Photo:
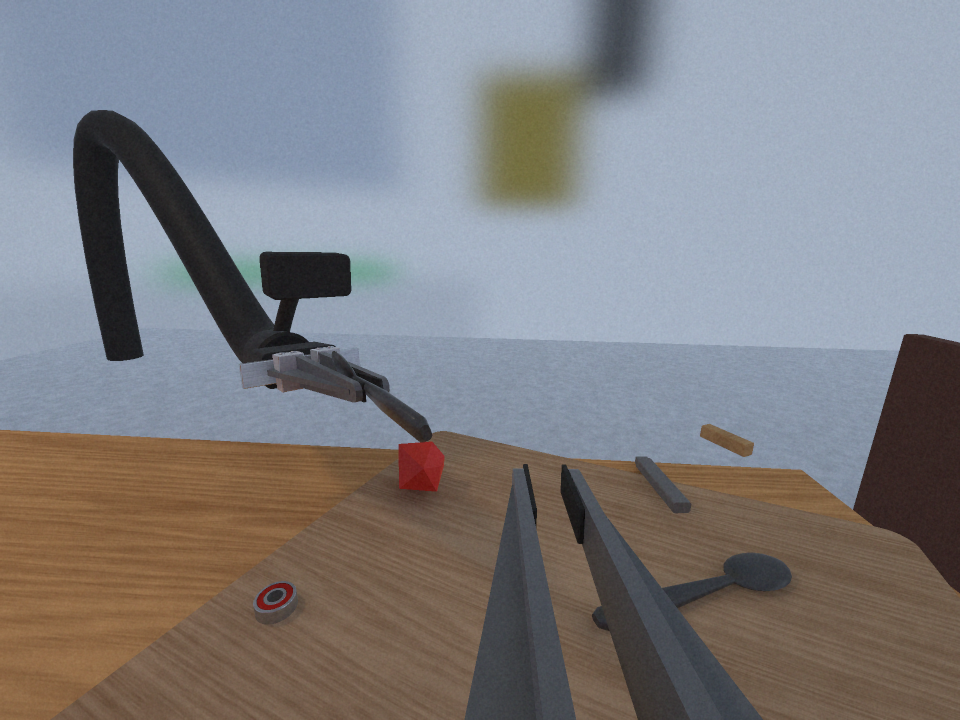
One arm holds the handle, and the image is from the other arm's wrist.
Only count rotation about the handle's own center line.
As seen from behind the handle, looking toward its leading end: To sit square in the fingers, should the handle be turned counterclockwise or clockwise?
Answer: Counterclockwise

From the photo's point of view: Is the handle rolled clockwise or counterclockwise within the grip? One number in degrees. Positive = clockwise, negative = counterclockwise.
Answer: -20

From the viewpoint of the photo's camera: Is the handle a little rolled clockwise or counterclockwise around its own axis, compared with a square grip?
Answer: Counterclockwise

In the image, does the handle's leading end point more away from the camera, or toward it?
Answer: Toward

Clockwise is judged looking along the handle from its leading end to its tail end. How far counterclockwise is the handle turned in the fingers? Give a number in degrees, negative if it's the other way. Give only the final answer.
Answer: 20
